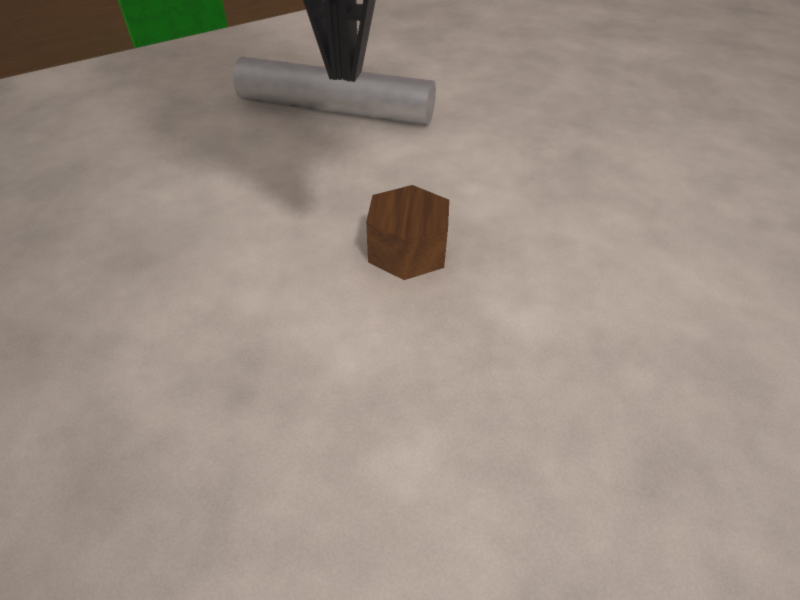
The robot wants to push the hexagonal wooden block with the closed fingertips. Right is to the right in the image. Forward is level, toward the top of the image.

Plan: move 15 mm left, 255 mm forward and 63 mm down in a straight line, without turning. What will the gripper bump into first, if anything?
Nothing
